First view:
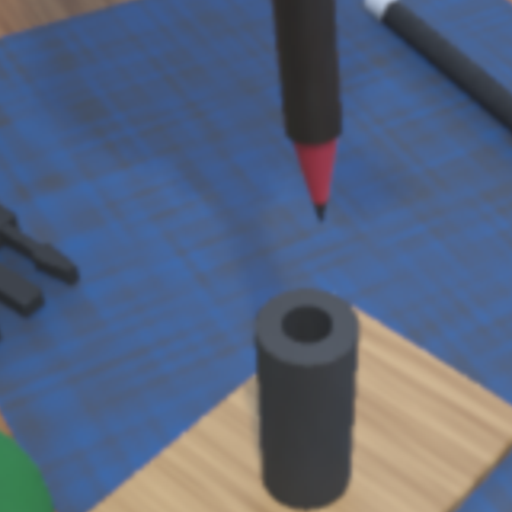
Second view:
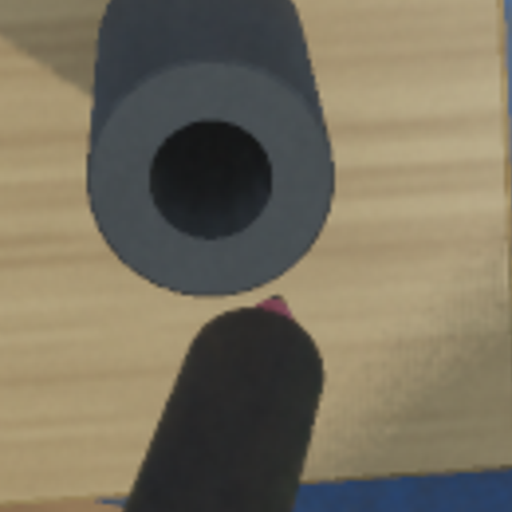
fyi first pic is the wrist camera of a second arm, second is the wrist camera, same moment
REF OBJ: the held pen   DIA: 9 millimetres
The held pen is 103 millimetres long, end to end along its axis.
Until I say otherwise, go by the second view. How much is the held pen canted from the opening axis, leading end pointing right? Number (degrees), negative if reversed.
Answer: 7
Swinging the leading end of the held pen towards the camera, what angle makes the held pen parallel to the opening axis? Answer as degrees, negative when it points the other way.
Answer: 2
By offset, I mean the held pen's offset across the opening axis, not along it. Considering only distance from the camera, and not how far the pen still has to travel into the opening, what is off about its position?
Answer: It is too far from the camera
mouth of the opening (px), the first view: (307, 324)
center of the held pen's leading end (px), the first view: (321, 220)
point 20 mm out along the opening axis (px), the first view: (307, 244)
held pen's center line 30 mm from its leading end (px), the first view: (307, 49)
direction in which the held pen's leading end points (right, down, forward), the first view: [0.03, 0.70, 0.71]
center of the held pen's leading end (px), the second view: (277, 300)
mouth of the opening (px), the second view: (210, 180)
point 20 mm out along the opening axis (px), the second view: (216, 252)
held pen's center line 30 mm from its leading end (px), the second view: (231, 442)
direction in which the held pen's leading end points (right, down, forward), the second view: [0.10, -0.25, 0.96]
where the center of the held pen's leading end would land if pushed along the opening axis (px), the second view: (262, 191)
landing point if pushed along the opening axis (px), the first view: (319, 338)
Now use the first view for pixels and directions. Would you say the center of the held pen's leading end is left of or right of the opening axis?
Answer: right
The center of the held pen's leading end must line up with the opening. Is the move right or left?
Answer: left
